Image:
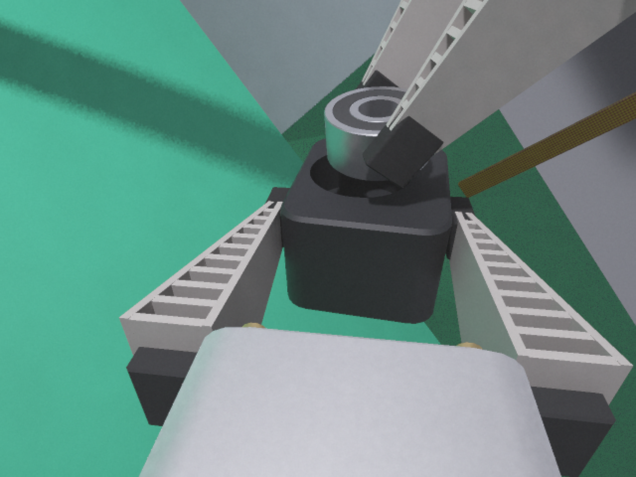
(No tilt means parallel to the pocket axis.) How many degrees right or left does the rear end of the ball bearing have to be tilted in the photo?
3° right.
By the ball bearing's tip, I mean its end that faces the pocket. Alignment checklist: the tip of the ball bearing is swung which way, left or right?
right
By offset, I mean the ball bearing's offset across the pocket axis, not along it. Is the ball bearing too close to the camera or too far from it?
Too far
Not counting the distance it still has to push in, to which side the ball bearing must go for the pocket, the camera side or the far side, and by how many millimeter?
To the camera side, 1 mm.
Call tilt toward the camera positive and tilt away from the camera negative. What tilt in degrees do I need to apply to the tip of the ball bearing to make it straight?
+5°
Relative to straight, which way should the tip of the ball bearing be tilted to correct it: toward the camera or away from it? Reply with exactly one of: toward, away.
toward
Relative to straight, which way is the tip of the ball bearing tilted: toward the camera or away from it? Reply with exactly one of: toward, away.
away
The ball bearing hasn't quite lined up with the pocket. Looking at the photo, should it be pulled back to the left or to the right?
It should be pulled back to the left.
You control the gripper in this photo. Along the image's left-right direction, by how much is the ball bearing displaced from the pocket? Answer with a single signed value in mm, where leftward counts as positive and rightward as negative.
-5 mm
